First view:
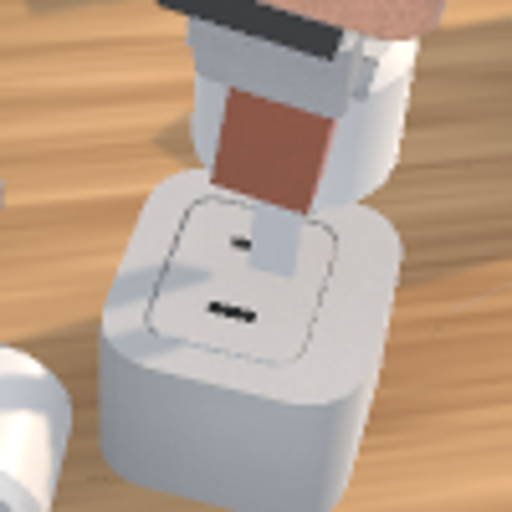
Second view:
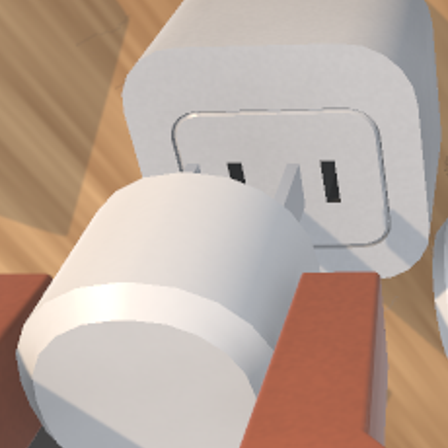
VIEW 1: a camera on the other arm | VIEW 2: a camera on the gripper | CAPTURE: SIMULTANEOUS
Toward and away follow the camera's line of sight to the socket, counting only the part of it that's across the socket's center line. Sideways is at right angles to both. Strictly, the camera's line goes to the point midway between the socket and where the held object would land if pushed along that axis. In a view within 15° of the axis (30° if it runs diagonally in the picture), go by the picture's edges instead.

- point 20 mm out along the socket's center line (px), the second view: (252, 269)
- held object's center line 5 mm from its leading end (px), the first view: (286, 213)
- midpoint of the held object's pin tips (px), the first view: (283, 238)
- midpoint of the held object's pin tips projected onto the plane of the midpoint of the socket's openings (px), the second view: (259, 154)
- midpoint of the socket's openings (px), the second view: (284, 182)
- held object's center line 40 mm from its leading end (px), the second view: (152, 403)
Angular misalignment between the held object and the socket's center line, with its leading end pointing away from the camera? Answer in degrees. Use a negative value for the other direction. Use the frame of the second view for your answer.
0
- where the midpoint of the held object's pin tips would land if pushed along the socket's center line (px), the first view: (279, 273)
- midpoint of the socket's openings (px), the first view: (243, 278)
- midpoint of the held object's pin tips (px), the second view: (247, 183)
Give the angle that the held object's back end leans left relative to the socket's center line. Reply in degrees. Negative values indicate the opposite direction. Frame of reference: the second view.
0
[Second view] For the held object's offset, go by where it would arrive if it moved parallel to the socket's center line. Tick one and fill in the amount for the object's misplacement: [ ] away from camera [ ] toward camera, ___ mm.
Toward camera, 3 mm
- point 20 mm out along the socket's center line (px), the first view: (253, 179)
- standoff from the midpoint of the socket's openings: 7 mm
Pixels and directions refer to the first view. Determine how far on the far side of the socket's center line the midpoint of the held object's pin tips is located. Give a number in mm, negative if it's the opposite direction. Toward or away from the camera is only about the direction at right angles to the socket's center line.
2
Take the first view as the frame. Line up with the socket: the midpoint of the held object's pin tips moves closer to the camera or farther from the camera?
closer
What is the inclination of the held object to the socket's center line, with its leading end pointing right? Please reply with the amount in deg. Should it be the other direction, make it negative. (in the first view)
0
